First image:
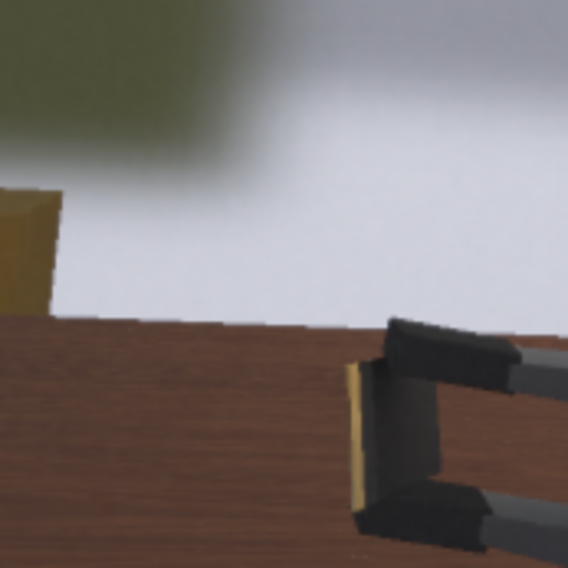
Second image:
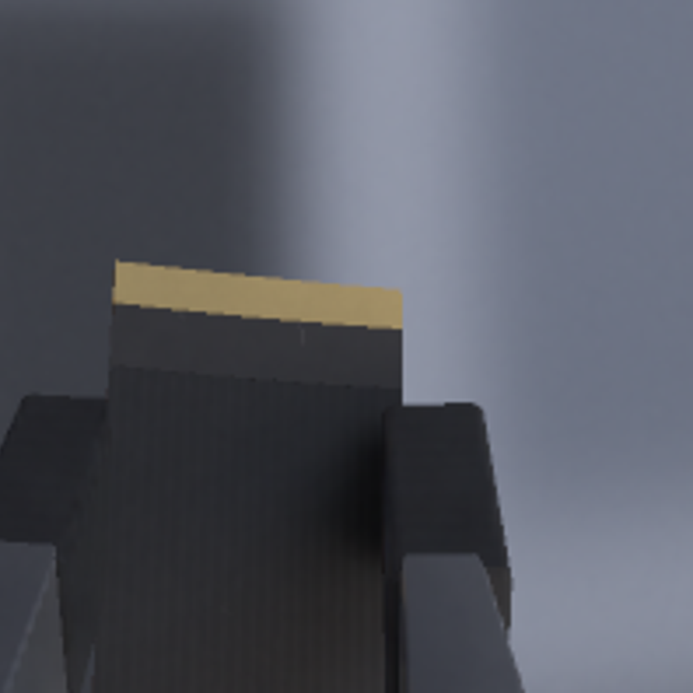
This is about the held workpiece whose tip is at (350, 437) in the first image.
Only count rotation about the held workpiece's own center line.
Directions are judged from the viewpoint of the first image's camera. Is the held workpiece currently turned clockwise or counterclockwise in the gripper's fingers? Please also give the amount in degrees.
17.4° counterclockwise
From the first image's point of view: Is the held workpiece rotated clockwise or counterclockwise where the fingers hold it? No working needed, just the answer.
Counterclockwise
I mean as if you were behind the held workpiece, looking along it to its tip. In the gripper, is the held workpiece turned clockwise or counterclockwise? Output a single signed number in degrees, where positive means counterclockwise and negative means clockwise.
-17.4
